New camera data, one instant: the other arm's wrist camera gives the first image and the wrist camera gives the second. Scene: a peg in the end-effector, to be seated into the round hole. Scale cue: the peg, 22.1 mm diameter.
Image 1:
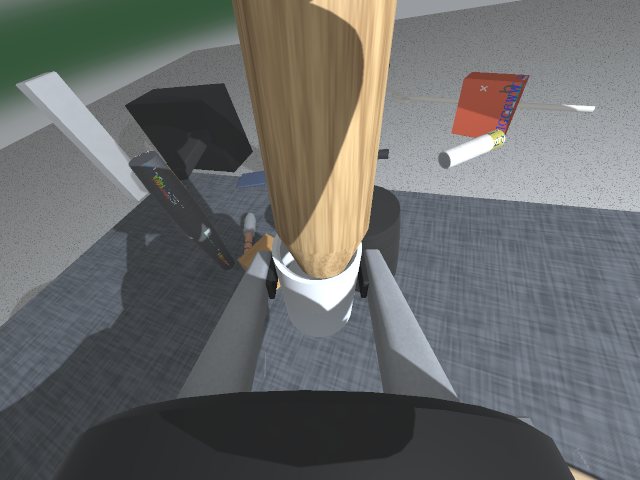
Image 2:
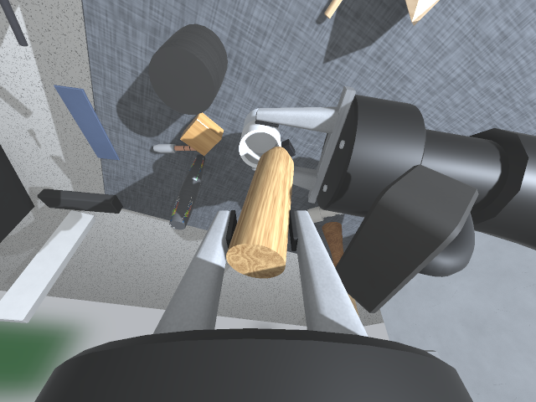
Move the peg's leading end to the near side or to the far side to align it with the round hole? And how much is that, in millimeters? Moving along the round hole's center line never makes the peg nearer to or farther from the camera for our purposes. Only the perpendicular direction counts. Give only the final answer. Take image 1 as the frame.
Far side, 12.0 mm
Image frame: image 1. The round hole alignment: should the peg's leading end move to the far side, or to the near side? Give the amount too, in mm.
Far side, 12.0 mm
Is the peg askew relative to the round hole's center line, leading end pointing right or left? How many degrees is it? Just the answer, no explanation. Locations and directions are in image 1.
0 deg
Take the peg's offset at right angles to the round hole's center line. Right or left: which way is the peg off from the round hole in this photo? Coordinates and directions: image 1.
It's off to the right.
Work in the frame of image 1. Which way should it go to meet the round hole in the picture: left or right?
Left
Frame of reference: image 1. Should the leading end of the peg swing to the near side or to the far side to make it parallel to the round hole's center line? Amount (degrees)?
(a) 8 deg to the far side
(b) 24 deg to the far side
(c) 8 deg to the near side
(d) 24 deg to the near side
a
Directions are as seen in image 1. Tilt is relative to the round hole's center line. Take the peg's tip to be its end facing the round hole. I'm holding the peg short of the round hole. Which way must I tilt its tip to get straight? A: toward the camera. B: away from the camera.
B
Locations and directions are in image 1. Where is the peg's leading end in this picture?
(323, 259)
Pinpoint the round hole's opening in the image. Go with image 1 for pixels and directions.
(316, 244)
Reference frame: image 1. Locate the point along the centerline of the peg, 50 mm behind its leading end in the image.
(314, 8)
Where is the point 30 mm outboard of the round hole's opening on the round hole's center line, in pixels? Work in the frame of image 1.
(313, 165)
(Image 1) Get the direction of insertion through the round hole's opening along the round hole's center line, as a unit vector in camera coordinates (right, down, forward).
[0.02, 0.66, 0.75]
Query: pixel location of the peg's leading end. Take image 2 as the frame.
(278, 155)
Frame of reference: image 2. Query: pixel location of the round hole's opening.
(260, 150)
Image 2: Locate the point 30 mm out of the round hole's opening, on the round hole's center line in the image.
(259, 174)
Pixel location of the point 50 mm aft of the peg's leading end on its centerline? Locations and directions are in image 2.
(267, 206)
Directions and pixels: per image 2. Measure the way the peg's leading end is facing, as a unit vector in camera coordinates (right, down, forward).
[0.15, -0.64, 0.75]
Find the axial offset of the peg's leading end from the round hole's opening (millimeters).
8.5 mm
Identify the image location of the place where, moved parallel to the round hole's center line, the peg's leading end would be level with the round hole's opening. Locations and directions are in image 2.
(277, 149)
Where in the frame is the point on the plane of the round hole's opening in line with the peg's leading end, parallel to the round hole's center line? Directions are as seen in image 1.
(323, 276)
